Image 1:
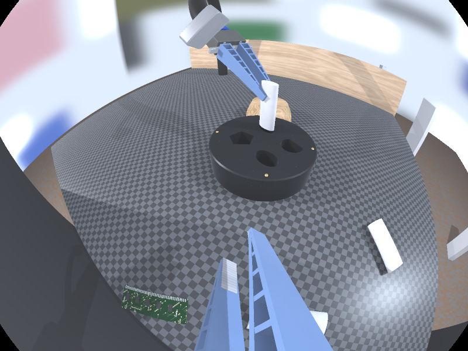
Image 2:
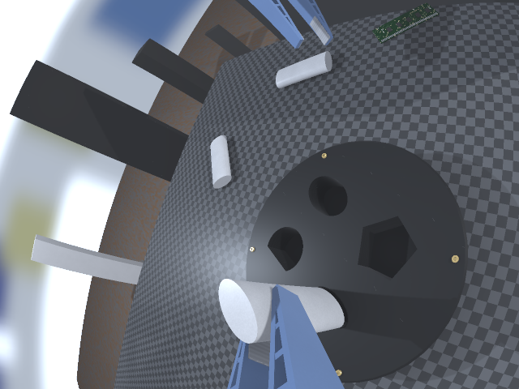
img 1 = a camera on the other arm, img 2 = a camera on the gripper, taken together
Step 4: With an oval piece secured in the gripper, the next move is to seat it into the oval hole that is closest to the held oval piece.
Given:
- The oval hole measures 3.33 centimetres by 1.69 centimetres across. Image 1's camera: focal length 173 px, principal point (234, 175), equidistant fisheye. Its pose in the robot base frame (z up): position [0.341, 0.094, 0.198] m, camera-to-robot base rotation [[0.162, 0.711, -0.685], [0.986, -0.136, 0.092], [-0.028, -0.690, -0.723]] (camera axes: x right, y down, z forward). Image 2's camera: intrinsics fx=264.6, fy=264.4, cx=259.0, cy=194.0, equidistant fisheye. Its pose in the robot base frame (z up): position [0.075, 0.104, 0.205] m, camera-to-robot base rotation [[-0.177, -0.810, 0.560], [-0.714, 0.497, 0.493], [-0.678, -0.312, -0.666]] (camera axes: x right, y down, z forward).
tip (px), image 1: (266, 126)
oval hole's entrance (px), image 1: (266, 128)
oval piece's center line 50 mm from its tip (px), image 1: (268, 99)
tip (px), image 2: (326, 307)
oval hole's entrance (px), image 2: (329, 307)
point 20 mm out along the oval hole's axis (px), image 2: (314, 308)
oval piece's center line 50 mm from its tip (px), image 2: (278, 309)
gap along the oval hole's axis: 4.2 mm
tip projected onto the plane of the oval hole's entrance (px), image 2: (329, 307)
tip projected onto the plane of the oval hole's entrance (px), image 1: (266, 128)
